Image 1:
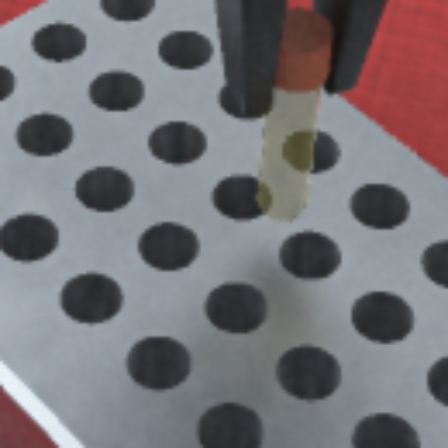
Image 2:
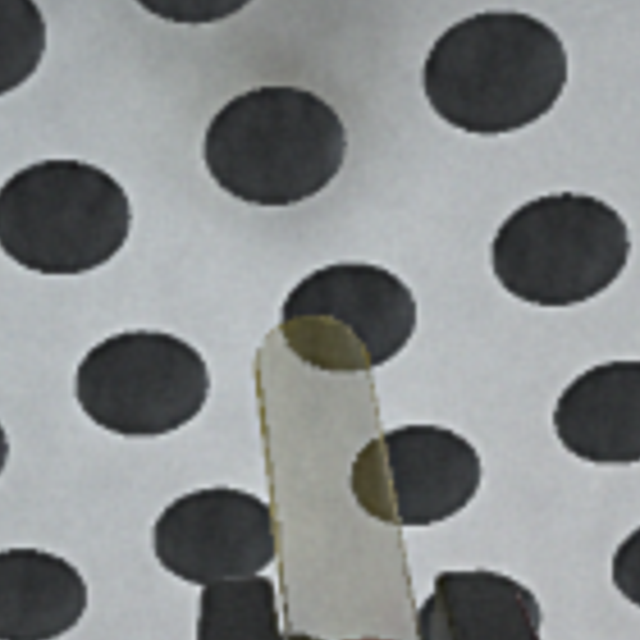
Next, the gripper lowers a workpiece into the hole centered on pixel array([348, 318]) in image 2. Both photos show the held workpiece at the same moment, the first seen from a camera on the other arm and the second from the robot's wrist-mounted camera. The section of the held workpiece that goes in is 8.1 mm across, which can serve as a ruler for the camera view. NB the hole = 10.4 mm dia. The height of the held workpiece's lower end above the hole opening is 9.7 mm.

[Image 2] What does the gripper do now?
Shift the workpiece 3 mm right and 5 mm away from the camera. Then slide it straight in.
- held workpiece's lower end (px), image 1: [281, 204]
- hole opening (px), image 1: [310, 255]
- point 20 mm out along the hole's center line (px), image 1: [320, 174]
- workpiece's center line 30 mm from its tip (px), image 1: [295, 72]
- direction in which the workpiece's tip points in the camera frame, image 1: [-0.01, 0.68, 0.74]
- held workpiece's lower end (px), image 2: [309, 356]
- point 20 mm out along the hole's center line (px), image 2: [382, 507]
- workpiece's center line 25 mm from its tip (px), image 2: [351, 626]
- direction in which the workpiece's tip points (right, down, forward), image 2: [-0.02, -0.43, 0.90]
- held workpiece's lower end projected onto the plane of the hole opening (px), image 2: [296, 272]
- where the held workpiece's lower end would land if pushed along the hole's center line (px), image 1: [277, 242]
